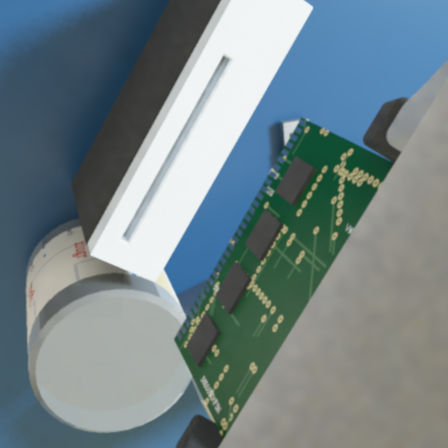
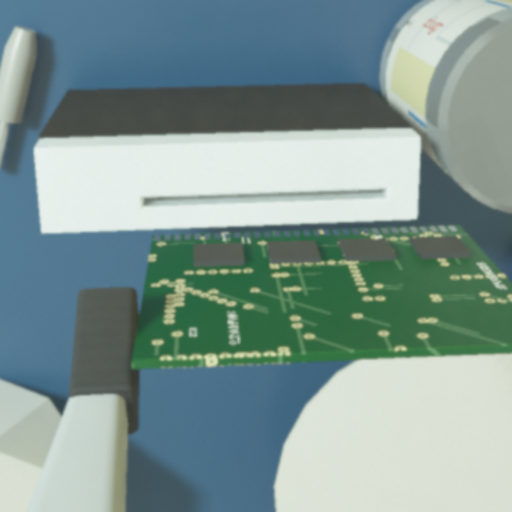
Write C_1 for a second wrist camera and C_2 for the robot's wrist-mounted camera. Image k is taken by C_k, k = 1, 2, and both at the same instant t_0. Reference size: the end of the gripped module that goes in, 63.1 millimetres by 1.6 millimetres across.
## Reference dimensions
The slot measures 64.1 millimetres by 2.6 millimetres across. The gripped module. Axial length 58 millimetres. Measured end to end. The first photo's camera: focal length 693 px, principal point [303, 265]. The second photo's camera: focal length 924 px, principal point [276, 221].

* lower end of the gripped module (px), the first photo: [238, 232]
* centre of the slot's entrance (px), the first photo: [174, 151]
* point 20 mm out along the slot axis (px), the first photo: [188, 168]
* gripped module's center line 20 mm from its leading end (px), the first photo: [266, 262]
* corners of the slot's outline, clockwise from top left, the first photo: [223, 55], [230, 60], [128, 242], [120, 239]
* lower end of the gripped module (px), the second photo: [307, 233]
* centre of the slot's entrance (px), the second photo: [266, 198]
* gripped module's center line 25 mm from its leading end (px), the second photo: [323, 276]
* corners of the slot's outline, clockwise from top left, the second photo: [142, 198], [387, 189], [386, 199], [143, 207]
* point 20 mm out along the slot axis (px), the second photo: [274, 222]
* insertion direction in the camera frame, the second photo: [-0.10, -0.31, 0.94]
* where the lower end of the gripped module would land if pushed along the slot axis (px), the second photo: [280, 167]
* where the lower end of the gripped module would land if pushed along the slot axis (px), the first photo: [191, 174]
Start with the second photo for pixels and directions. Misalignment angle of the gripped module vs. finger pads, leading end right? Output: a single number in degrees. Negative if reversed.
1
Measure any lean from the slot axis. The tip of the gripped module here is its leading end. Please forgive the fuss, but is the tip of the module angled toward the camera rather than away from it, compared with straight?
No
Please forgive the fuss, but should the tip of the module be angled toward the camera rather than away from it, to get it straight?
Yes
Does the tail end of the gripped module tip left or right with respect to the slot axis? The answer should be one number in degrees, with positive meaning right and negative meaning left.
-1
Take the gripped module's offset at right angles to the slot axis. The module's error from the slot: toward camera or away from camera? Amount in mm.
Toward camera, 6.7 mm.
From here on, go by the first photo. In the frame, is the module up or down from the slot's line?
It's down from the line in the frame.
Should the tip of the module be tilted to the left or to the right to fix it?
The tip should be tilted to the right.
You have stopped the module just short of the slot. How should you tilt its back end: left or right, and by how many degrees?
Left, 2°
